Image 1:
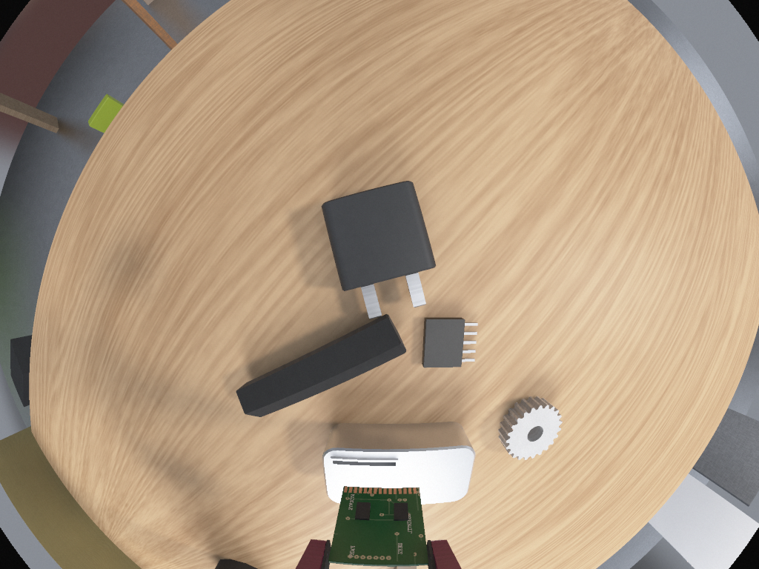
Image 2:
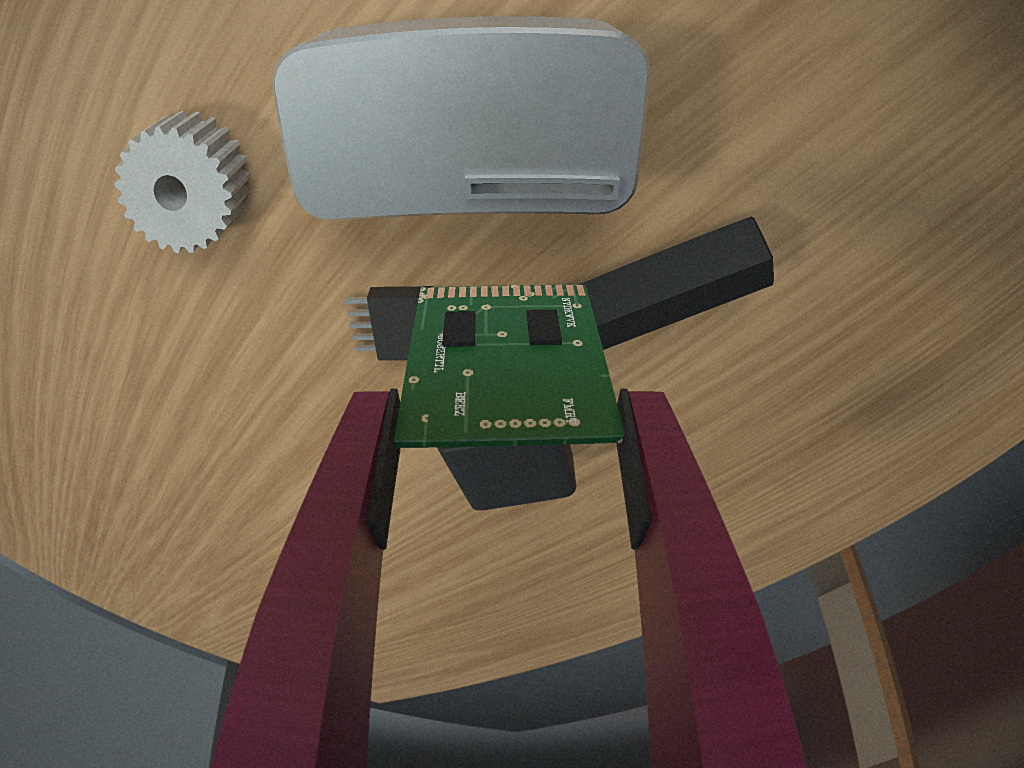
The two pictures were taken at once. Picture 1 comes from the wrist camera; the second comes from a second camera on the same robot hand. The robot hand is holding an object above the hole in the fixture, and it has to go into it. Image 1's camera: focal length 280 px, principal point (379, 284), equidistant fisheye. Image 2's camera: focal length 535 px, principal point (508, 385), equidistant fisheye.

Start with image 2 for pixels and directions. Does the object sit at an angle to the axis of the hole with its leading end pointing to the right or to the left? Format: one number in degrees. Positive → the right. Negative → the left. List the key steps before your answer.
Leading end at (503, 288)
30 mm back along its center line: (507, 398)
If it were straight, that would be at (504, 404)
The difference has a component of 3.9 px to the right
At about 6.82 px/mm, that's 3.9 / 6.82 = 0.6 mm
Its rear end leans asin(0.6 / 30) = 1° that way, so its leading end points to the left
So: -1

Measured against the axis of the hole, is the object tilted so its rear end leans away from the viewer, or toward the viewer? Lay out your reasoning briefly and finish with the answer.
If it were straight, the object would be seen about 34° from end-on
It's seen about 32° from end-on
Its rear end leans 34 - 32 = 2° toward the viewer, so its leading end points away from the viewer
So: toward

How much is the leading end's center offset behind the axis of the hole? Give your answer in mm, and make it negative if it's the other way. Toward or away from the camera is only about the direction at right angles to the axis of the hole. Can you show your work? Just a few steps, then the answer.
Image 2: leading end at (503, 288), hole at (542, 188)
Image 1: leading end at (381, 488), hole at (364, 463)
Let g be the gap along the axis, d the offset away from image 2's camera, and s the offset to the right in image 2
s ≈ -9.8 mm
In image 2 it looks 17.4 mm out along the axis: 0.41 g + 0.91 d + 0.09 s = 17.4
In image 1 it looks 10.4 mm out along the axis: 0.63 g - 0.76 d + 0.15 s = 10.4
Solving: g = 27.9 mm, d = 7.5 mm
So: 7.5

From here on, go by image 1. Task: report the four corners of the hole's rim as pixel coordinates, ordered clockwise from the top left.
(332, 460), (395, 462), (395, 465), (333, 464)

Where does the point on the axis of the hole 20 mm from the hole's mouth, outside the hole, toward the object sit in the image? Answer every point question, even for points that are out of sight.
(361, 489)

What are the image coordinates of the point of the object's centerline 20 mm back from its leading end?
(379, 524)

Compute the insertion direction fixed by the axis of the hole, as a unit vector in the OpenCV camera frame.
[0.02, -0.04, 1.00]

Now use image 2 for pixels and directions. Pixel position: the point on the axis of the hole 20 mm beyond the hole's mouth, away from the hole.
(549, 229)

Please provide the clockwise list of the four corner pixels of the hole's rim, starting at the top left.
(470, 183), (613, 184), (612, 195), (471, 193)

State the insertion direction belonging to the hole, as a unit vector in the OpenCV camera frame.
[-0.02, -0.70, 0.71]

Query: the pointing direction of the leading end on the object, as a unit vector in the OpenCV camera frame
[-0.03, -0.67, 0.74]

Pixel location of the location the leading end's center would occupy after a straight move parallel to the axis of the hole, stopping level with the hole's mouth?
(502, 221)

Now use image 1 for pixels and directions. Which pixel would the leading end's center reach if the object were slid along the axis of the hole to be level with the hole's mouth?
(381, 451)
